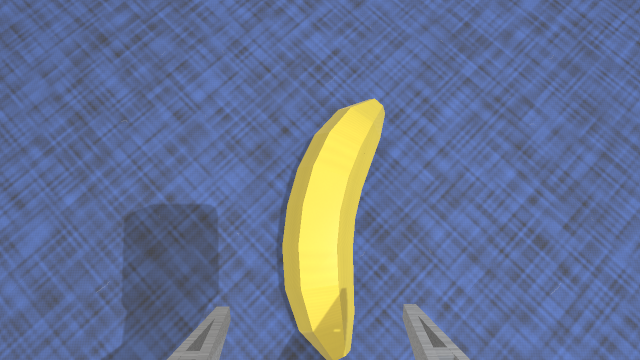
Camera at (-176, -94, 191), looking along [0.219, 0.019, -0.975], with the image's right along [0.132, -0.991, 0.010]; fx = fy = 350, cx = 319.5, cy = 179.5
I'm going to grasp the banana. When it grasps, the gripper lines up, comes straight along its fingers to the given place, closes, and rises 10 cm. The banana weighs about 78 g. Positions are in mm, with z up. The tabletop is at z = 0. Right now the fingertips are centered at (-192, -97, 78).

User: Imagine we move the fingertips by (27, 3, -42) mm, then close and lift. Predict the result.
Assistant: The fingers miss it, and close on air.

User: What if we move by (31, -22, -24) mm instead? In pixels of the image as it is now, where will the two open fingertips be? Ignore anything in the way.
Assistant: (315, 228) and (450, 227)

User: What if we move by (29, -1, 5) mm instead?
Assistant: (248, 219) and (418, 217)

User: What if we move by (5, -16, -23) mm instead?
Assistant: (289, 295) and (431, 293)
